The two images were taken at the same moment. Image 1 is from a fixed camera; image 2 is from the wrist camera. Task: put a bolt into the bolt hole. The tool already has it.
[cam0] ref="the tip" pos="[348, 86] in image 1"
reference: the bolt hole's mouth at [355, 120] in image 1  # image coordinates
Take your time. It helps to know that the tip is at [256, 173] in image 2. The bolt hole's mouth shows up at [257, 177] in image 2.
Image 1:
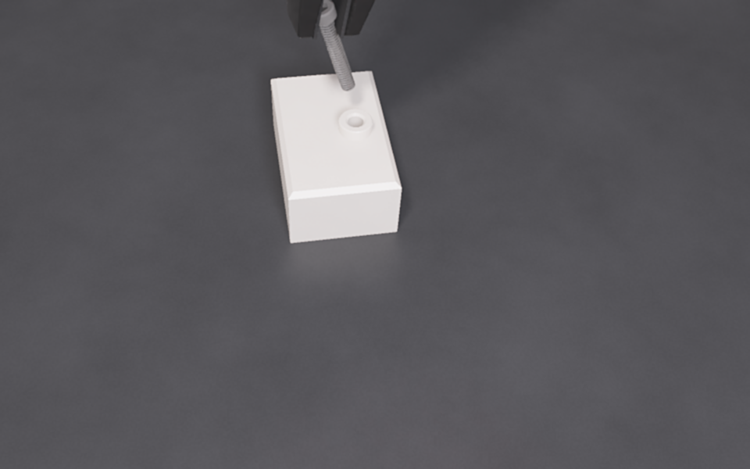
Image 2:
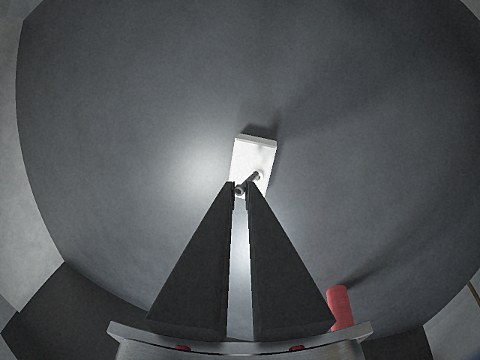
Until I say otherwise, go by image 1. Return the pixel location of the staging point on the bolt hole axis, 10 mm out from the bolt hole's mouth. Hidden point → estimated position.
[356, 101]
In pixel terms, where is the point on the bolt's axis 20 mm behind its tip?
[336, 50]
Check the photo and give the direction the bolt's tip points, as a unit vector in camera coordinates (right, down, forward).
[0.21, 0.54, 0.82]
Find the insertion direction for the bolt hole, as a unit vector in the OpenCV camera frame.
[-0.04, 0.62, 0.79]
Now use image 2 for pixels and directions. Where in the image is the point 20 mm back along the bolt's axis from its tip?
[248, 181]
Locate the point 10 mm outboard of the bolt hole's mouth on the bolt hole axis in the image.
[256, 181]
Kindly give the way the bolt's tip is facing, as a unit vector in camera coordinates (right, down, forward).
[0.42, -0.37, 0.83]
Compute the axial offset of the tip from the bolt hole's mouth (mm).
10.6
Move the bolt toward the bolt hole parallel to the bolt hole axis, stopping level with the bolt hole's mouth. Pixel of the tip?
[257, 169]
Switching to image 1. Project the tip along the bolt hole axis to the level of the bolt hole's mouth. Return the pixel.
[347, 105]
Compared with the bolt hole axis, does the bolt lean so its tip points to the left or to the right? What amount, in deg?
15° right
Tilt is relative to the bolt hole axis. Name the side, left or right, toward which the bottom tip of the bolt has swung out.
right
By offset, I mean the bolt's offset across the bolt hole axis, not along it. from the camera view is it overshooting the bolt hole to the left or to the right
to the left
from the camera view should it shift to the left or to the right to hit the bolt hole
to the right
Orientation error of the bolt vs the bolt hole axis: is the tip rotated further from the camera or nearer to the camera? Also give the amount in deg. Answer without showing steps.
5° further
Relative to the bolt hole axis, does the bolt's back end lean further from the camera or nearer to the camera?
Nearer
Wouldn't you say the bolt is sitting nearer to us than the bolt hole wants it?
No
